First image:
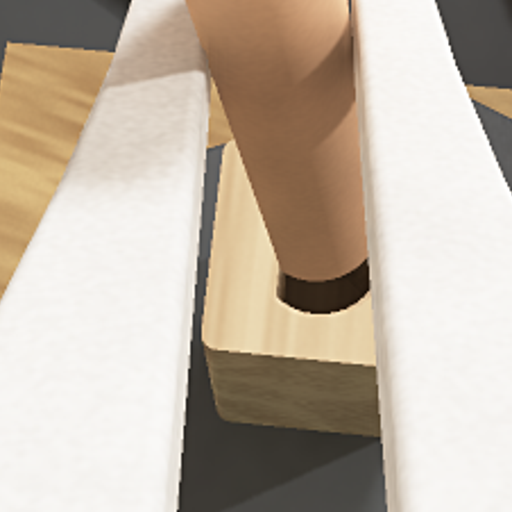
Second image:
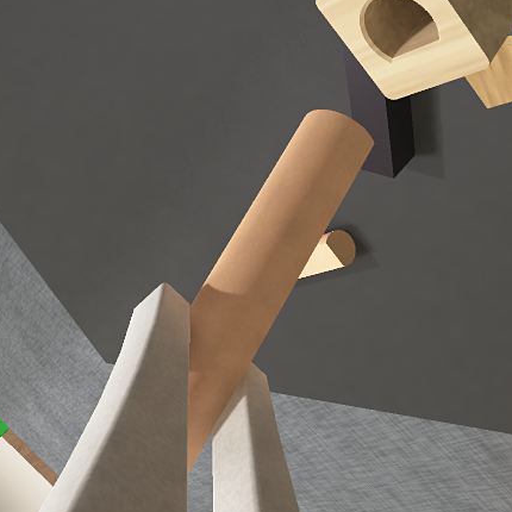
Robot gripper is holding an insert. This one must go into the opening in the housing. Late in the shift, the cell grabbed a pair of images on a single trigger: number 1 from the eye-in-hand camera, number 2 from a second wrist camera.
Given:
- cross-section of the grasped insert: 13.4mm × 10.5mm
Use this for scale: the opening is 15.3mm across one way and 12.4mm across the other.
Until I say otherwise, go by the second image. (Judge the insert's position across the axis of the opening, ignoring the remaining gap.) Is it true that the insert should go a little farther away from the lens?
Yes
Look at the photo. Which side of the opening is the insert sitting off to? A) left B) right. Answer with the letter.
B
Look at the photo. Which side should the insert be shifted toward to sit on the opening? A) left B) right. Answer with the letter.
A
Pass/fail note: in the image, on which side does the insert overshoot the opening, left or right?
Right
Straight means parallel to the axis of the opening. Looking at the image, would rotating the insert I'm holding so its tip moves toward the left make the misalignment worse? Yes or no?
Yes
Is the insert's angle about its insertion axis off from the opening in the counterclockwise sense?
Yes.
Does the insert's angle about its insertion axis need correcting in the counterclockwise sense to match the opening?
No.
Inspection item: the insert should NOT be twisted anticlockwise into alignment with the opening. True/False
True
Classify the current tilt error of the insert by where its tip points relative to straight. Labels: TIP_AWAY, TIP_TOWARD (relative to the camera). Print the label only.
TIP_TOWARD
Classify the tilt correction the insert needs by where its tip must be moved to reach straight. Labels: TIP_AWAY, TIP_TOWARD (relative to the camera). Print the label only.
TIP_AWAY
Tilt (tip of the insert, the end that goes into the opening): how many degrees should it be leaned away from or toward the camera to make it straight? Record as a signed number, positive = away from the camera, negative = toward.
4°
